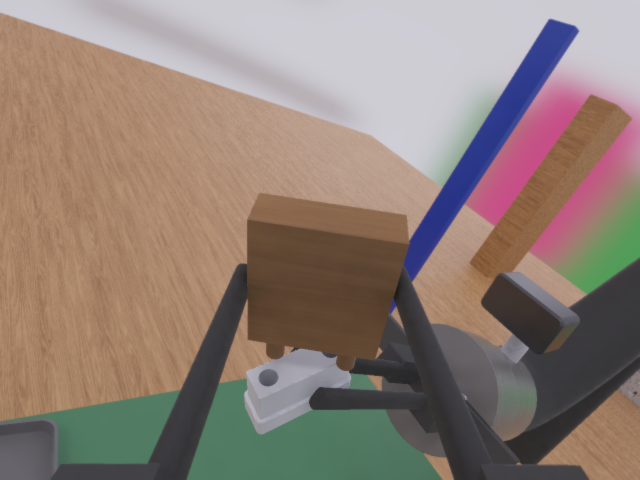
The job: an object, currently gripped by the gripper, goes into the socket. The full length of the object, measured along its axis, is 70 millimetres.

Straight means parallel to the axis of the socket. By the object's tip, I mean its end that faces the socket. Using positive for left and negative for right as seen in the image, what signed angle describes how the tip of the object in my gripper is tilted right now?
2°

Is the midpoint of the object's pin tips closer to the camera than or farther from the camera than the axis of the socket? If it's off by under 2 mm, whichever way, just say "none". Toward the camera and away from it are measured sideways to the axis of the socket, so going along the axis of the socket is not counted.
none

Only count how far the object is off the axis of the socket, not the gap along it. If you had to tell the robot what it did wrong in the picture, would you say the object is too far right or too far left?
I'd say it's too far right.

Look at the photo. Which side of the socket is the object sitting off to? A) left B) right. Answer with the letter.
B

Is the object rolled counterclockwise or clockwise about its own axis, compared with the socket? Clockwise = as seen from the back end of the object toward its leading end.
Clockwise

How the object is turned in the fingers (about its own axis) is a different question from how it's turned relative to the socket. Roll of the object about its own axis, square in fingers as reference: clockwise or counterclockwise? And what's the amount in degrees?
6° clockwise

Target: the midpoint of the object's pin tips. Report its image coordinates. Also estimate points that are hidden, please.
[309, 358]

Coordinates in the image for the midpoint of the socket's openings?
[300, 363]

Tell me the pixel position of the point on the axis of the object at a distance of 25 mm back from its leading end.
[316, 316]

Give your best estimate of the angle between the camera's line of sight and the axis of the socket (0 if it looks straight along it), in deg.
35

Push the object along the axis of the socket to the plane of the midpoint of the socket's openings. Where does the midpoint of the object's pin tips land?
[309, 362]

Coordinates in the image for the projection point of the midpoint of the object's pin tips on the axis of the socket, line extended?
[300, 359]
